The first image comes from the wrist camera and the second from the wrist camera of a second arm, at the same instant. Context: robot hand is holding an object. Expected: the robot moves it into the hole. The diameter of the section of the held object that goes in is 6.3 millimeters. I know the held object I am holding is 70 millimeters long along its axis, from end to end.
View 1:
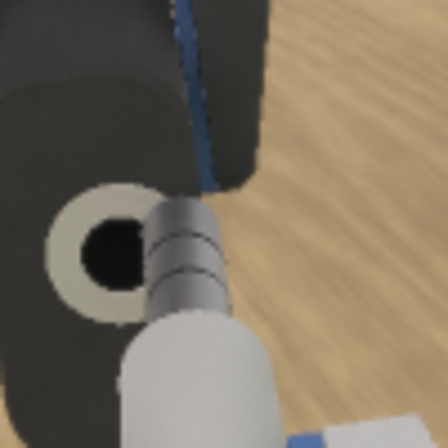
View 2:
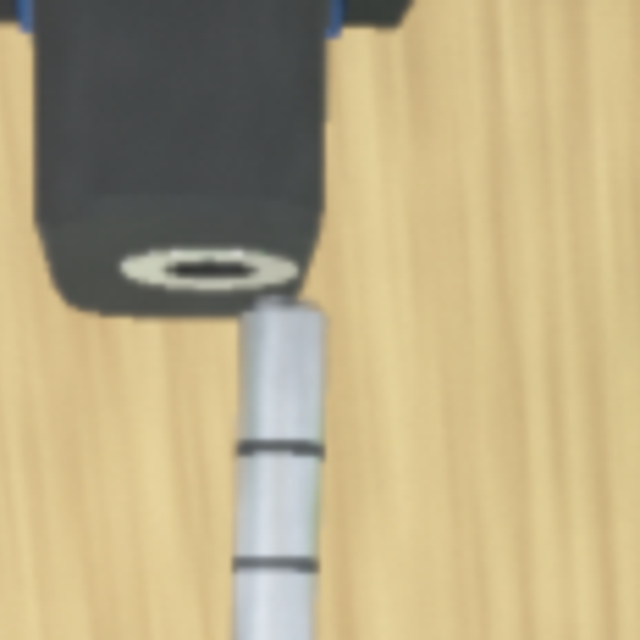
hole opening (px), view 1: (121,254)
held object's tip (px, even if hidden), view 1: (180,228)
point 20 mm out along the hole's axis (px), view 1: (127,350)
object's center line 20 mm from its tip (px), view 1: (190,324)
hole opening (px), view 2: (210,269)
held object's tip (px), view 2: (284,302)
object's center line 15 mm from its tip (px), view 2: (276,536)
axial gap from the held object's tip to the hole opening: 2.4 mm
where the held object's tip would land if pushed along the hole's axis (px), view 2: (285,263)
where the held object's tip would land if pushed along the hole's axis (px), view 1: (179,218)

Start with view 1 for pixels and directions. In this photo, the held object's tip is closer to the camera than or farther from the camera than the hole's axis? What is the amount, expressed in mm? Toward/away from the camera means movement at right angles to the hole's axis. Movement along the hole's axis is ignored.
2.6 mm closer

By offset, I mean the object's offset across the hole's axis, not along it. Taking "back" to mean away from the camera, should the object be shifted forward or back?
back

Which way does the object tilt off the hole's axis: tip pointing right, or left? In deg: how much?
1° right

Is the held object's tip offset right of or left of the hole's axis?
right

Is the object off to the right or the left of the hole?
It's off to the right.

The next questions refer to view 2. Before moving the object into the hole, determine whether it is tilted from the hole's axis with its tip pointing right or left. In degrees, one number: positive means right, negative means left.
1

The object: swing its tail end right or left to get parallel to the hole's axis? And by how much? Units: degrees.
1° right

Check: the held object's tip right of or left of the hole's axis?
right

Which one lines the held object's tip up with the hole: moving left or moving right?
left
